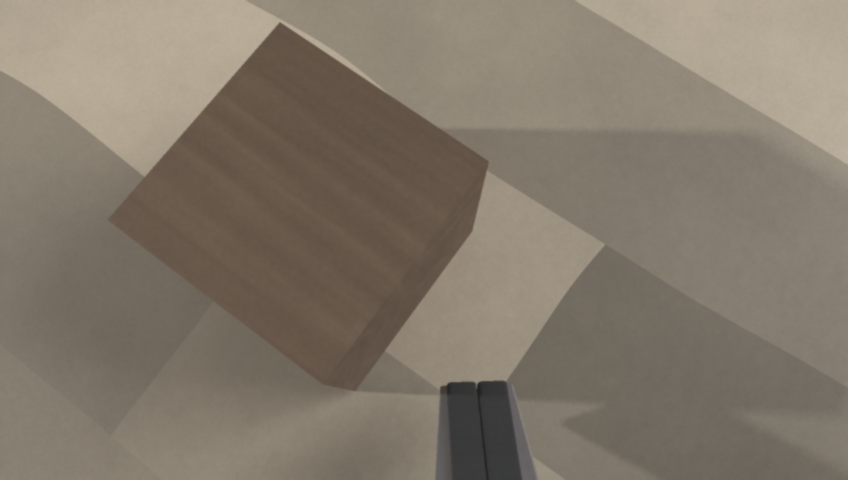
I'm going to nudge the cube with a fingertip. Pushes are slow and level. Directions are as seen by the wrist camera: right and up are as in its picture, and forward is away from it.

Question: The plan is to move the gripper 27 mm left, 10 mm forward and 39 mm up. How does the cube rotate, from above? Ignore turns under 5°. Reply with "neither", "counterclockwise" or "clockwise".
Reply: counterclockwise

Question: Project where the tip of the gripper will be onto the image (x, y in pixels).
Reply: [358, 223]

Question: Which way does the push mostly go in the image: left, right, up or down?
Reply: up

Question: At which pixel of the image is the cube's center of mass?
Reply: [321, 226]

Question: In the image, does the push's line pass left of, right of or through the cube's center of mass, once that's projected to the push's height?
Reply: Right of it

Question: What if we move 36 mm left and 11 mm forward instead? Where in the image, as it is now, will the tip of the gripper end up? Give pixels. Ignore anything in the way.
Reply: [319, 388]

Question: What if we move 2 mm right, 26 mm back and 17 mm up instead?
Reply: [496, 340]
